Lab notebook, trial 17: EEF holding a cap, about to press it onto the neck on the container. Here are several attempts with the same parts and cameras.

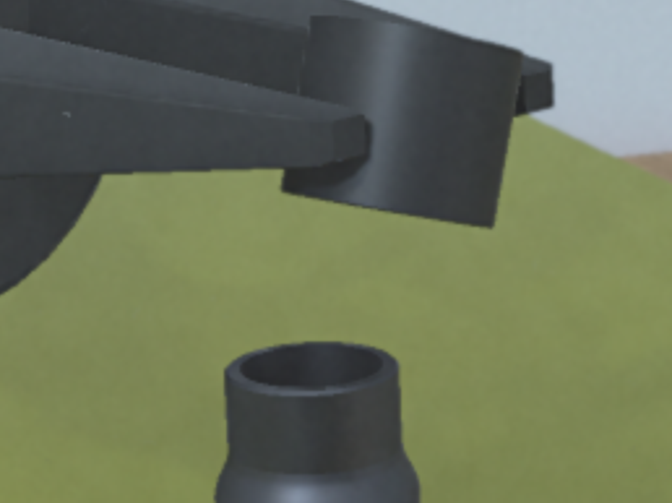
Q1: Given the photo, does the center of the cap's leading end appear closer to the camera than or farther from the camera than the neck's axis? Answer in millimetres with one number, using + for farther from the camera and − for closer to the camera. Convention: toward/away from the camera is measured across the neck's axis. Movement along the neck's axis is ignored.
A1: 11.0
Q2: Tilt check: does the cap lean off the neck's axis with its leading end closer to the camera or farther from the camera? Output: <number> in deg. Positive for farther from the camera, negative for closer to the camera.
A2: -12
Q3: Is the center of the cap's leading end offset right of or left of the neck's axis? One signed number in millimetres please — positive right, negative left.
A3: 9.1
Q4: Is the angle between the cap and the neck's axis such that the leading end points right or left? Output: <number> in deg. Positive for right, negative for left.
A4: -12
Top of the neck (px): x=311, y=365
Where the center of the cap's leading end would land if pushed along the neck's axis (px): x=391, y=334
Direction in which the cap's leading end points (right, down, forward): [-0.17, 0.99, 0.01]

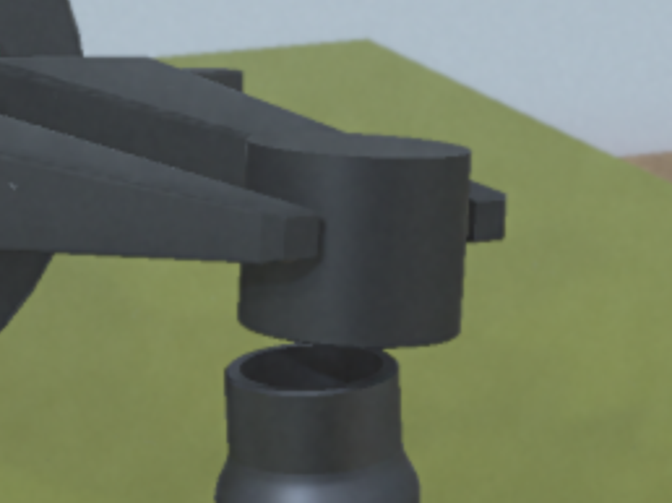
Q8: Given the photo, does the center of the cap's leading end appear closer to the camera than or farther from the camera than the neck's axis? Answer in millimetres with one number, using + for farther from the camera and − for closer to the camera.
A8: 0.5
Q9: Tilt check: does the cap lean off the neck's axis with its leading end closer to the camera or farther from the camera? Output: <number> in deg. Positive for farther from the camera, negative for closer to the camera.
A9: -5
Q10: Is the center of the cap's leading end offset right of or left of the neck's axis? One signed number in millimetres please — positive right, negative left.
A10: 4.3
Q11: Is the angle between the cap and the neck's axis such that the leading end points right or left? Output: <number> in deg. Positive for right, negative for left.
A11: -6
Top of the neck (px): x=311, y=365
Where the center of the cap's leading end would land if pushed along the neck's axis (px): x=350, y=362
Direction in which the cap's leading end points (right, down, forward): [-0.05, 0.99, 0.13]

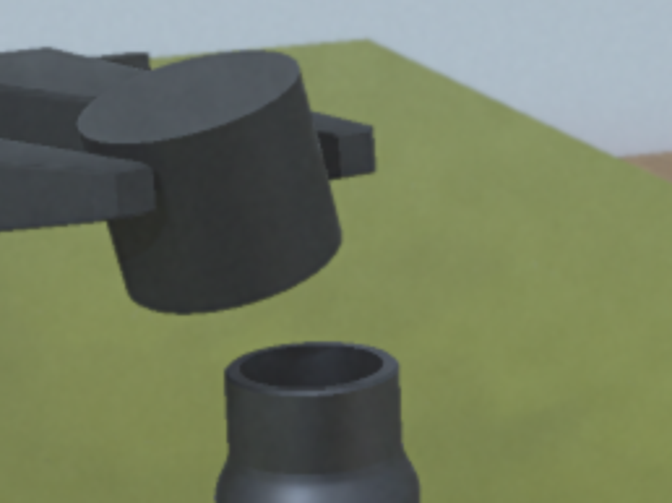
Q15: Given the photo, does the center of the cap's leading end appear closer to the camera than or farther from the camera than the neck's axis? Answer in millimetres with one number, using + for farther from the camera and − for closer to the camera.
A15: 2.6
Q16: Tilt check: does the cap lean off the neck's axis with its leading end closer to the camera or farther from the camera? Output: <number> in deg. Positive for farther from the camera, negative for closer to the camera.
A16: 9
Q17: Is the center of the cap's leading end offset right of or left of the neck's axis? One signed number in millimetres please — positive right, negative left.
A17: -7.8
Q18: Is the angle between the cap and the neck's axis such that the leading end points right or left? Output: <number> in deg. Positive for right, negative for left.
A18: 11
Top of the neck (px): x=311, y=365
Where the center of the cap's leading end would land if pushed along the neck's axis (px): x=240, y=362
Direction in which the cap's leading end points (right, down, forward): [0.24, 0.90, 0.37]

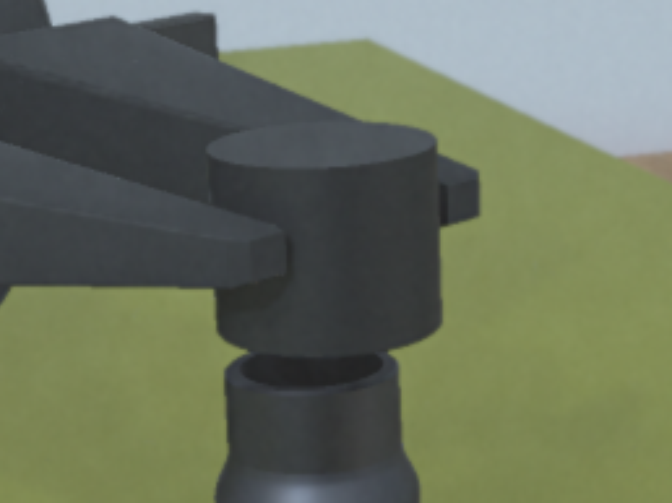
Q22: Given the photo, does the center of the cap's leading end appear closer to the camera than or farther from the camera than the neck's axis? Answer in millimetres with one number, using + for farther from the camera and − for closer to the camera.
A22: -2.5
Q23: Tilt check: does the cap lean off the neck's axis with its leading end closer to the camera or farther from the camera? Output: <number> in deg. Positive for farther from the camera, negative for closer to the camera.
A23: 0
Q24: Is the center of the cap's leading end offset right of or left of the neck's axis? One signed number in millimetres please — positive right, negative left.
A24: 2.2
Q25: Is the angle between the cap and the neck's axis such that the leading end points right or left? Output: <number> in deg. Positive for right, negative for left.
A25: 0
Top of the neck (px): x=311, y=365
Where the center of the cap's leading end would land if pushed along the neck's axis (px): x=331, y=371
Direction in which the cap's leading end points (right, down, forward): [0.05, 0.97, 0.22]

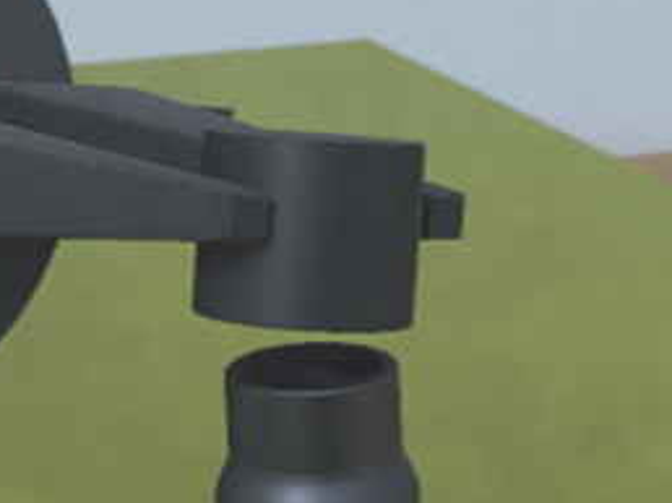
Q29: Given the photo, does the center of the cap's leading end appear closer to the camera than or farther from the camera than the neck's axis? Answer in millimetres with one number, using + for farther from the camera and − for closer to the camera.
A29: 2.1
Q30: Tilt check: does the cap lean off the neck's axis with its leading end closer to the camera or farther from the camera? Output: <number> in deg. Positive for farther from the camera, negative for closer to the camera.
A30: -9
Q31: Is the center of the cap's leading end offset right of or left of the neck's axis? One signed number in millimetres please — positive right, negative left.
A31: -0.7
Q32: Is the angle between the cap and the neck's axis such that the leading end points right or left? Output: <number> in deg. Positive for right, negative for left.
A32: -7
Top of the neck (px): x=311, y=365
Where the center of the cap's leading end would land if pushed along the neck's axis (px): x=304, y=360
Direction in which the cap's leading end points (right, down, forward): [-0.07, 1.00, 0.06]

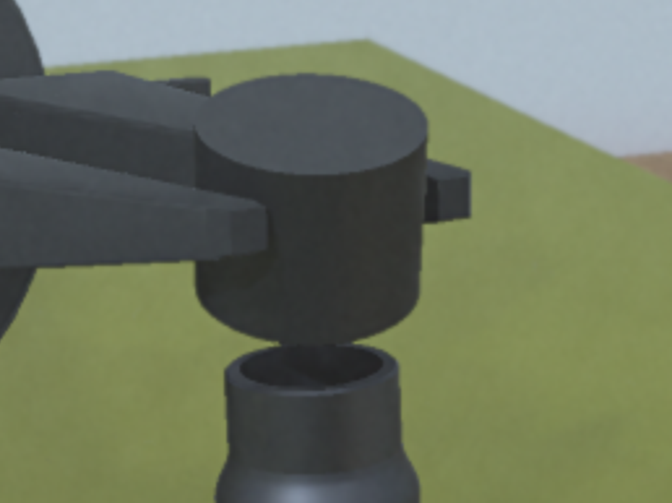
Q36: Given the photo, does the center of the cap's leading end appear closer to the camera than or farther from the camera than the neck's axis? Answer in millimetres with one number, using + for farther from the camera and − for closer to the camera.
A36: -0.3
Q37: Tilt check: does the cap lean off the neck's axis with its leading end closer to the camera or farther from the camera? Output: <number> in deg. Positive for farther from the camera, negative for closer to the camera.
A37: 15
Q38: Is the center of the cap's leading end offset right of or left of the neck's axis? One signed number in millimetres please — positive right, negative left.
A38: 0.0
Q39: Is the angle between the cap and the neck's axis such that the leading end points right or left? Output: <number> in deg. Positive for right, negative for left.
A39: -4
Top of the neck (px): x=311, y=365
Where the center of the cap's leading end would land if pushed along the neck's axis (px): x=311, y=366
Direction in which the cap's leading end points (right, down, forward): [-0.01, 0.89, 0.46]

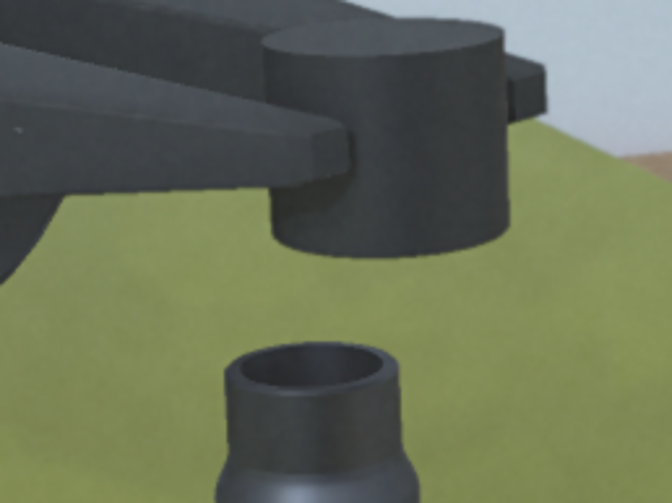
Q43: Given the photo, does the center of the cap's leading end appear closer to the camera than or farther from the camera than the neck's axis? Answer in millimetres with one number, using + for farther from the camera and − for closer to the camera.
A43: -12.3
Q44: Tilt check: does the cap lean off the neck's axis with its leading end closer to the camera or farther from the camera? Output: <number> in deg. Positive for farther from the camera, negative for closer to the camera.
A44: 0
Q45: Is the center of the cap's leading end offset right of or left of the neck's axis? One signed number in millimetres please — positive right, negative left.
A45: 9.0
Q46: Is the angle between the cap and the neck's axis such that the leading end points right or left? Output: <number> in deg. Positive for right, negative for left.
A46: 0
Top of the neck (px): x=311, y=365
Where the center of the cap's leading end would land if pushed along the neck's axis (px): x=396, y=396
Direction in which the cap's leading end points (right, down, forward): [0.05, 0.97, 0.22]

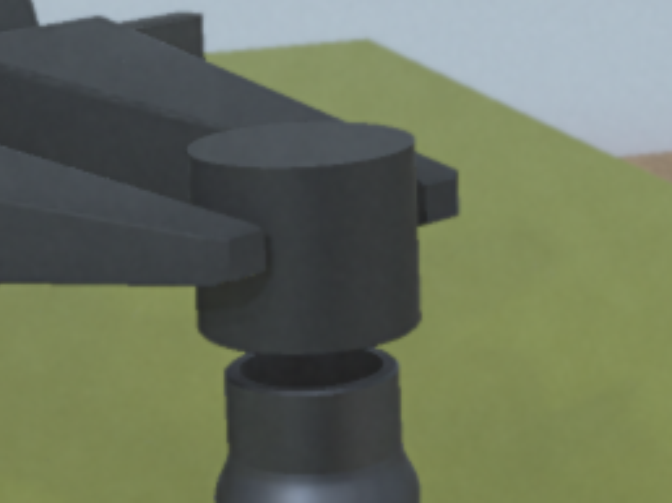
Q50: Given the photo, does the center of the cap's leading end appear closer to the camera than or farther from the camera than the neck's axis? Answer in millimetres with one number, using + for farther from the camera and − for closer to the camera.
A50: 0.0
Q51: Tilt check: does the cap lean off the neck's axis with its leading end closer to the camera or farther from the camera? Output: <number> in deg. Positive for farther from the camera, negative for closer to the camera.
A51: 0
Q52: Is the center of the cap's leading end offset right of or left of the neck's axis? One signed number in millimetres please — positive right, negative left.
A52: 0.0
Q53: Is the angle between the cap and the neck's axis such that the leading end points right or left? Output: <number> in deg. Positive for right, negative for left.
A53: 0
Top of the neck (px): x=311, y=365
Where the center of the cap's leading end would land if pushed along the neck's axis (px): x=311, y=365
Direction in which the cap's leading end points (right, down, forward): [0.05, 0.97, 0.22]
